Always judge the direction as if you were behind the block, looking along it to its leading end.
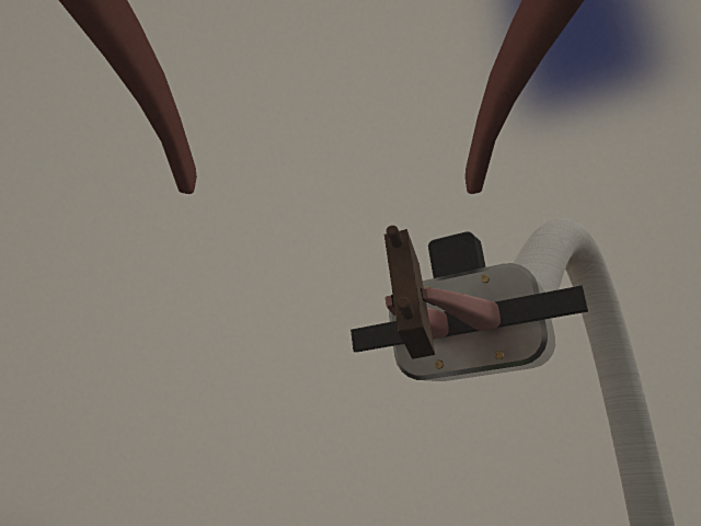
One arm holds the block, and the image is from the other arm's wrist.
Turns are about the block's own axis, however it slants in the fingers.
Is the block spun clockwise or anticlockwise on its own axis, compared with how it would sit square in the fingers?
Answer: clockwise

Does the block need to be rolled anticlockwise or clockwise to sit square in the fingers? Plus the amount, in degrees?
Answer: 5° anticlockwise
